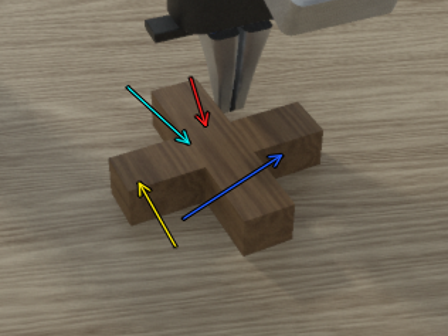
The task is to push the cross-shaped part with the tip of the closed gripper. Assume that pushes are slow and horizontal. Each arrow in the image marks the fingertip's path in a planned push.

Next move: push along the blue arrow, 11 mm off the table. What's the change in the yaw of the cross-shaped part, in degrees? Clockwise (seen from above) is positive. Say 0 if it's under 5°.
-45
